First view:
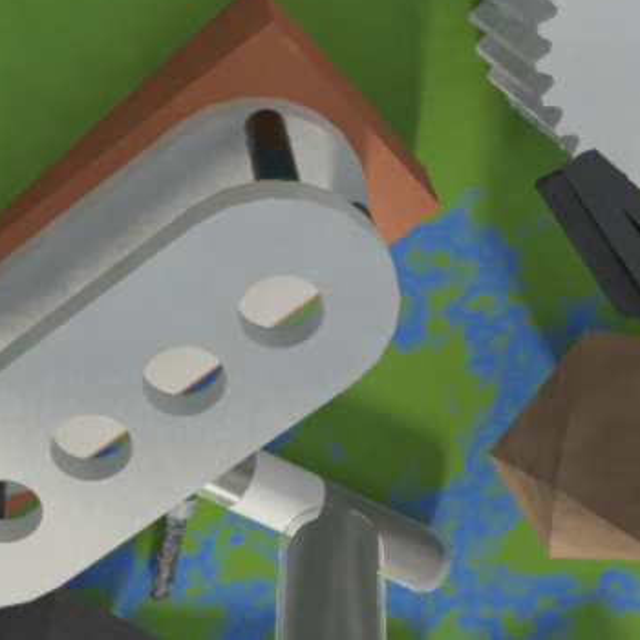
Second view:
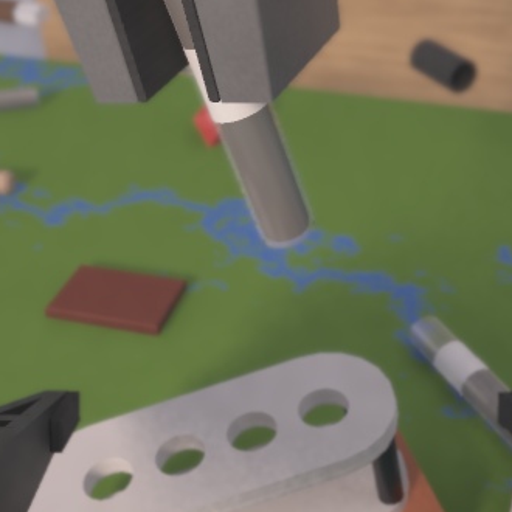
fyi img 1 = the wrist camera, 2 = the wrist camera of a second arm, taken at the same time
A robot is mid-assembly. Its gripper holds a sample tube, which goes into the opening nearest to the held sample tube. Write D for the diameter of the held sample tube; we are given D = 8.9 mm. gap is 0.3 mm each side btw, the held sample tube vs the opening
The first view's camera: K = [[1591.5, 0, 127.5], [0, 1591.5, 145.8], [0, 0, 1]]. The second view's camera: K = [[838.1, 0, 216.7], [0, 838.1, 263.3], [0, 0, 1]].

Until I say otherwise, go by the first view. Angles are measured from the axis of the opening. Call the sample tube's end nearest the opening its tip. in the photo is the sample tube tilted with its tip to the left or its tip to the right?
right

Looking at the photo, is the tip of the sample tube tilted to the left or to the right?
To the right.

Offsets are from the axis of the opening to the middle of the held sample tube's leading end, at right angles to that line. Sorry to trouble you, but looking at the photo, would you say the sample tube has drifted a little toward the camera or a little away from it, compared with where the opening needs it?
toward

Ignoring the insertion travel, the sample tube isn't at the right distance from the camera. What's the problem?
It's too close to the camera.
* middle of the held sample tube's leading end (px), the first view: [331, 540]
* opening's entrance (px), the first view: [281, 312]
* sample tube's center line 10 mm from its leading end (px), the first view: [330, 625]
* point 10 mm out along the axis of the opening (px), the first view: [291, 366]
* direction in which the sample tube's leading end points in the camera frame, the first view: [0.12, -0.47, 0.88]
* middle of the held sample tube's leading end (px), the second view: [289, 233]
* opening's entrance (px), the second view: [323, 407]
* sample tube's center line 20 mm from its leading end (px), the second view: [246, 123]
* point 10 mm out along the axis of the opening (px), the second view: [314, 368]
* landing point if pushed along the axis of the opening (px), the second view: [327, 400]
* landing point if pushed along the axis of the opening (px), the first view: [282, 298]

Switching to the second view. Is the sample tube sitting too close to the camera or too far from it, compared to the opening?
Too far

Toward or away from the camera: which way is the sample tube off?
Away from the camera
